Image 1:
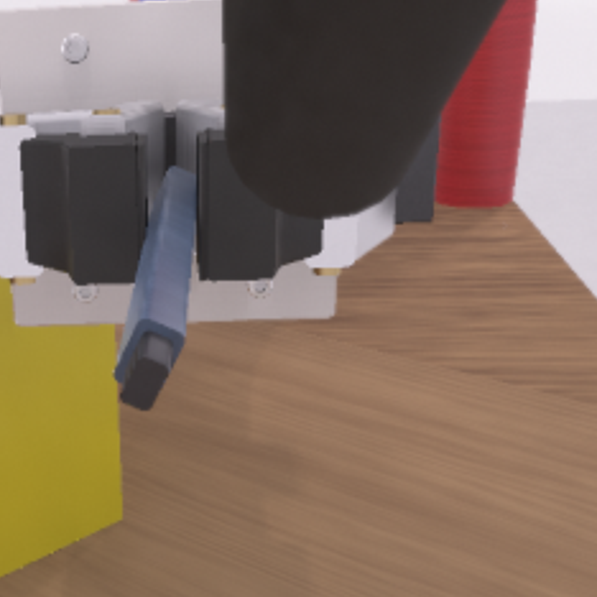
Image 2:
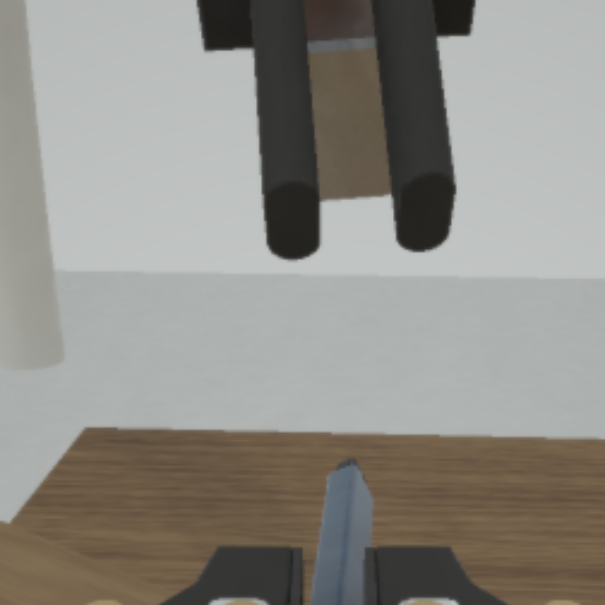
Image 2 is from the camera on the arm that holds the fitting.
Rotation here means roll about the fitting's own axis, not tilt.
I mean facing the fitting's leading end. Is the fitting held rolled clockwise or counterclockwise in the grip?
clockwise

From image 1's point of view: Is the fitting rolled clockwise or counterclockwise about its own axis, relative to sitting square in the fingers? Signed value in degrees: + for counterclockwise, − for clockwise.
-25.3

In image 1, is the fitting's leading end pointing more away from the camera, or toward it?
toward
